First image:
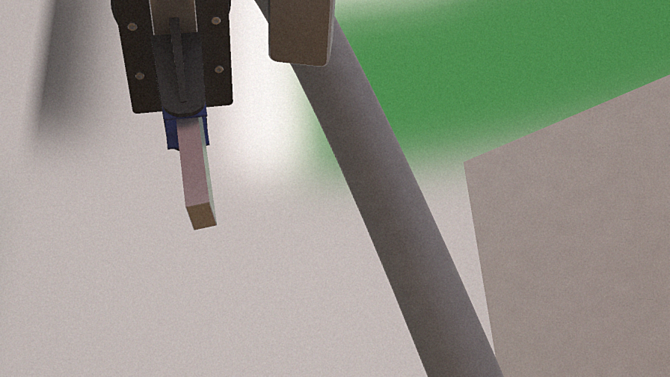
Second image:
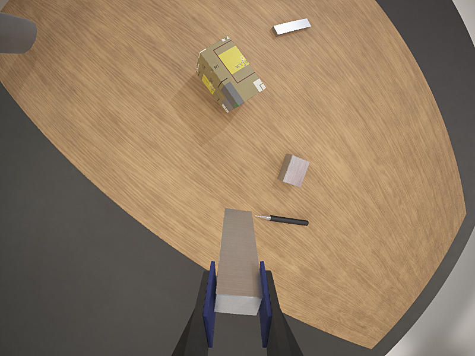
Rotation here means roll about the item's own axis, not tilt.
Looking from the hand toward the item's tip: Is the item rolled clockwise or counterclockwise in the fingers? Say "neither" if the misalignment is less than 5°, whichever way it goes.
clockwise
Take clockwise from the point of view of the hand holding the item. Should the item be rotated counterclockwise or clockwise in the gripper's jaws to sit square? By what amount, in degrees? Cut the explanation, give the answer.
counterclockwise, 9°
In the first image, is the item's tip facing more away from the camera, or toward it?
toward
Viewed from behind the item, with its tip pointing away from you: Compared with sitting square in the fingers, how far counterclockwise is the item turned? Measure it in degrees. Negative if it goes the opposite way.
-9
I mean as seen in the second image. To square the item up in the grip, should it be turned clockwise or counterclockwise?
counterclockwise
